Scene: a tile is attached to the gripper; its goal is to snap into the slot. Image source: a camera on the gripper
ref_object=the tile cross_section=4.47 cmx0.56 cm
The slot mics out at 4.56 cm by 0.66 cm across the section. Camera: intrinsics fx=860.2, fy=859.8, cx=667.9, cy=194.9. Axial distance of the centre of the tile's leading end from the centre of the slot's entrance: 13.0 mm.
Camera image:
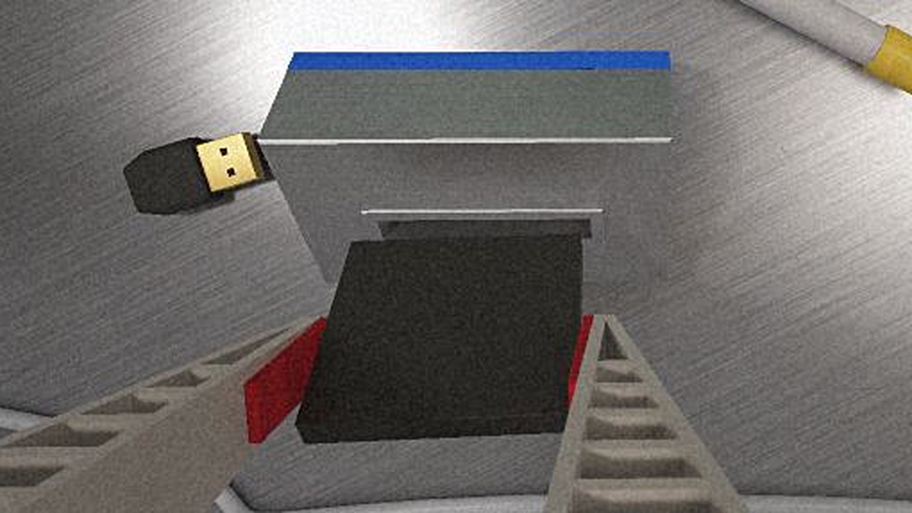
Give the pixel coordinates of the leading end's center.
(469, 246)
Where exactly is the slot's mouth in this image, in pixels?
(486, 229)
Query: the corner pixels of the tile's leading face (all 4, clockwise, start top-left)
(351, 240), (581, 232), (583, 252), (358, 260)
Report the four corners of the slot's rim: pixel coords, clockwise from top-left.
(376, 220), (590, 219), (592, 238), (383, 240)
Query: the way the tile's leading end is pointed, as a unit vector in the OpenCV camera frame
[-0.06, -0.66, 0.75]
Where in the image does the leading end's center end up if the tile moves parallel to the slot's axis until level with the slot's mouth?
(477, 197)
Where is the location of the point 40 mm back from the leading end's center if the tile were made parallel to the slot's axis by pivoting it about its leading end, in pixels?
(437, 433)
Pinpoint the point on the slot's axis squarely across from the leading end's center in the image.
(478, 278)
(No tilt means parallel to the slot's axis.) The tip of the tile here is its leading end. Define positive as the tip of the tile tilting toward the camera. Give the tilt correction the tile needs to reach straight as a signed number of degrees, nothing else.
7
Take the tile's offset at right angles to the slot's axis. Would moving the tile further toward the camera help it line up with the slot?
No
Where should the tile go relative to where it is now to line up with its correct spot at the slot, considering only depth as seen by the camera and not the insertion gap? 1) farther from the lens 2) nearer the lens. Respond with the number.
1
